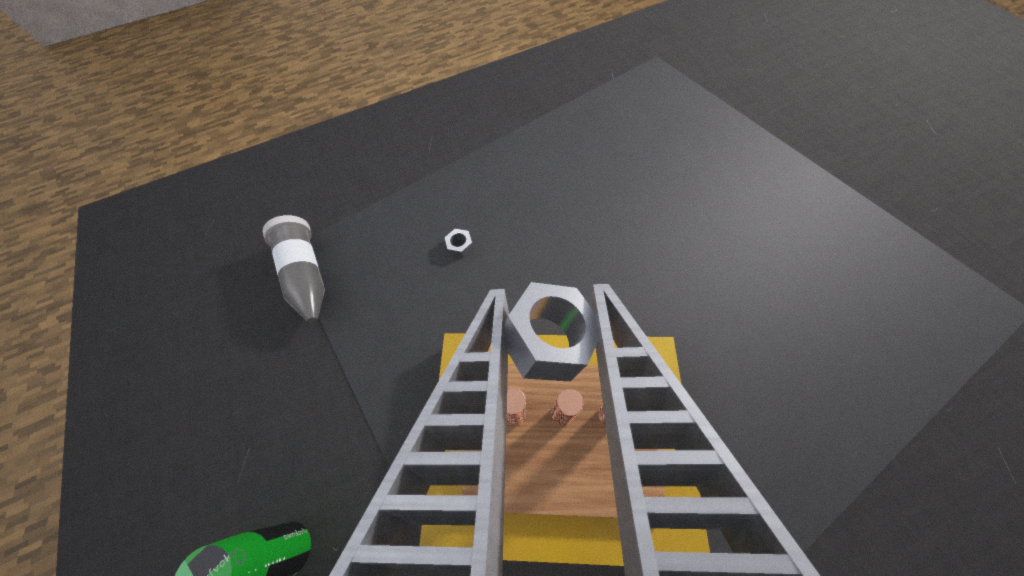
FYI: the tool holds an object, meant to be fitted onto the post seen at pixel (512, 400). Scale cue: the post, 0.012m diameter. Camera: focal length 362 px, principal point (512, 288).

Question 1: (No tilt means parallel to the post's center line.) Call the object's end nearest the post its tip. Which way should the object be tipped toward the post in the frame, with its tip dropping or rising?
rising

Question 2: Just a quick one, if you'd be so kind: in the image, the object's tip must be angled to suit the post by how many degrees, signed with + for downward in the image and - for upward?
-9.1°

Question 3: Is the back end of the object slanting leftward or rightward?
It slants rightward.

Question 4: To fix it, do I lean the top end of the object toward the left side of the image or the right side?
Left side

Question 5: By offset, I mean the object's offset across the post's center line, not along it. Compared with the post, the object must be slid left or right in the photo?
Left

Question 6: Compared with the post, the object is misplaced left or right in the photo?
Right

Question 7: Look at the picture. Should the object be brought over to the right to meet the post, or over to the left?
left
